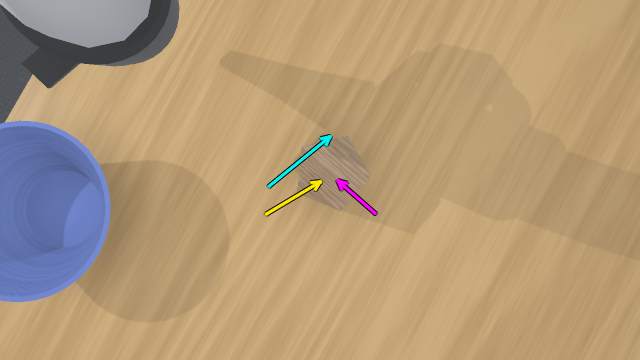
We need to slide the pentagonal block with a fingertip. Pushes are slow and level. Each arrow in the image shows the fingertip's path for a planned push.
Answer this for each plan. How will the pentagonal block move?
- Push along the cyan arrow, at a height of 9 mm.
It slides, and turns clockwise by about 35° (seen from above).
